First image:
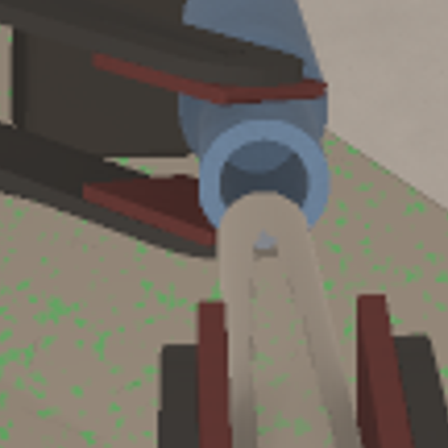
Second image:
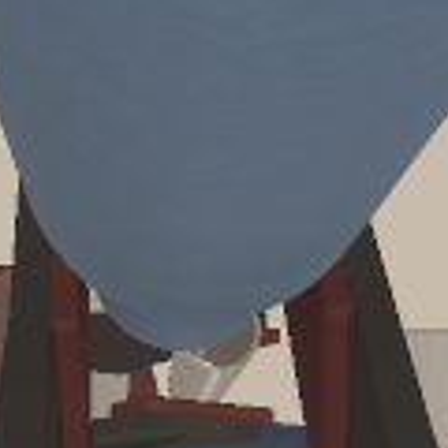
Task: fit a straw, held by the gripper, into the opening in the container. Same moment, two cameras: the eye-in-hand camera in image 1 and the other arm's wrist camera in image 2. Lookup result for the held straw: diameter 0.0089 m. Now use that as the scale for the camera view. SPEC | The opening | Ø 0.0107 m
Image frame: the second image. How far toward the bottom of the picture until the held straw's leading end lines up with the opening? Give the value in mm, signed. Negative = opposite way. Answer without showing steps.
-1.6
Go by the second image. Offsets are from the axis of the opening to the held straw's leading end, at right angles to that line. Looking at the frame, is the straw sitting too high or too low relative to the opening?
Too low
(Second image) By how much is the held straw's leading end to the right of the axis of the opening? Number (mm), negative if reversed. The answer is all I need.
4.9
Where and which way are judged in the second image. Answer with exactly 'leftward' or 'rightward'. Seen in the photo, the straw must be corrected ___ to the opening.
leftward
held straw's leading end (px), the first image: (263, 237)
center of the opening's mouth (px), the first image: (264, 184)
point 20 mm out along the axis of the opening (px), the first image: (269, 225)
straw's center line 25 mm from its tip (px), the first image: (275, 311)
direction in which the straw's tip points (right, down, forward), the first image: [0.00, -0.25, 0.97]
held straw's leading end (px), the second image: (219, 331)
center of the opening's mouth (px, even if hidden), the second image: (182, 257)
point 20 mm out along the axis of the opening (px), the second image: (177, 287)
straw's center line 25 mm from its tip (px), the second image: (211, 350)
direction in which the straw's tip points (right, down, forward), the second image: [-0.01, -0.23, -0.97]
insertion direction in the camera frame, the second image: [-0.01, -0.24, -0.97]
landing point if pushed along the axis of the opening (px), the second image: (241, 277)
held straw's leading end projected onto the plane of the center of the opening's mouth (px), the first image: (252, 142)
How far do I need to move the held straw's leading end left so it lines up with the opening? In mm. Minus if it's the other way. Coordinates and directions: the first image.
-1.4
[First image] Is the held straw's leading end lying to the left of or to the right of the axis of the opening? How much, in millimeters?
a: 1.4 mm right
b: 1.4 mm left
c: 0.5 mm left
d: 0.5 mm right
b
